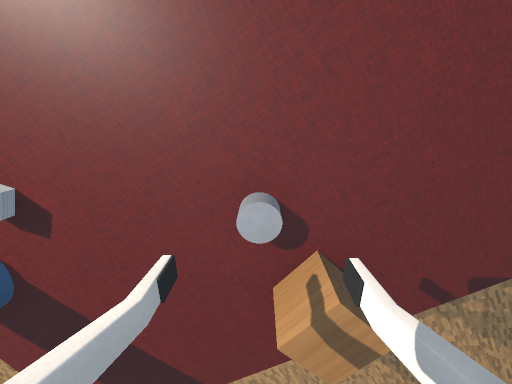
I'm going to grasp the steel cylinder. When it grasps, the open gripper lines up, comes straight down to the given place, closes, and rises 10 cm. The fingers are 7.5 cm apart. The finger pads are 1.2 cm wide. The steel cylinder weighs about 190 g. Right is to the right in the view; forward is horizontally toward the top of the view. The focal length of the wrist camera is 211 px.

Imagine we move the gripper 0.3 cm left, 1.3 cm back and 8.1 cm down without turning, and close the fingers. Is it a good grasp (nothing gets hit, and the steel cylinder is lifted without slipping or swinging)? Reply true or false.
true

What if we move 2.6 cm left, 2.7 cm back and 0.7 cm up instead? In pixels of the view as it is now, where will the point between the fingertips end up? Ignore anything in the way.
(202, 326)

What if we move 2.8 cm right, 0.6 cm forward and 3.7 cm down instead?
(306, 219)

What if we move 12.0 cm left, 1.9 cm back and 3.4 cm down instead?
(72, 254)

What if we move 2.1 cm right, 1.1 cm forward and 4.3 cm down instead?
(293, 208)

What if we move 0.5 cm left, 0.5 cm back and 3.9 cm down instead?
(252, 233)

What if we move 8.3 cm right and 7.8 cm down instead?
(365, 204)

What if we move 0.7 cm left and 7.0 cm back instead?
(246, 373)

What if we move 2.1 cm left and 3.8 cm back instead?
(218, 329)
